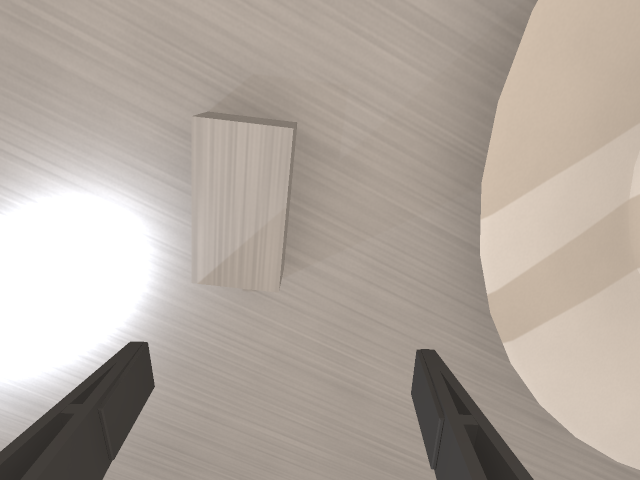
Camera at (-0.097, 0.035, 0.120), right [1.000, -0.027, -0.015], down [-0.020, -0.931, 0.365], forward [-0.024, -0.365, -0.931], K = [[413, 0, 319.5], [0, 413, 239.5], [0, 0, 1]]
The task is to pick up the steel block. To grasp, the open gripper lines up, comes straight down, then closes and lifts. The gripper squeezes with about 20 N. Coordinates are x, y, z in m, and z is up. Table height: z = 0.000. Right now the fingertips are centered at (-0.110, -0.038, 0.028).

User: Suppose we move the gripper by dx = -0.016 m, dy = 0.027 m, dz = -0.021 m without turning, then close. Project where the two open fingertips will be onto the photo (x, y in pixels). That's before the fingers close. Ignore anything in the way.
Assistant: (109, 245) and (349, 251)

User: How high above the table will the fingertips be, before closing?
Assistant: 0.007 m

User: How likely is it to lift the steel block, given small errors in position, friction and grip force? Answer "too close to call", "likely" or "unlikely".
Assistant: likely

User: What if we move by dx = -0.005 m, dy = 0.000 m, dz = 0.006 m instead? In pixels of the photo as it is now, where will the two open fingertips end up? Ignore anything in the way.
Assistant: (124, 378) and (398, 386)

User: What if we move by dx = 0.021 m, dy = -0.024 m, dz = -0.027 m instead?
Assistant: (252, 369) and (454, 374)
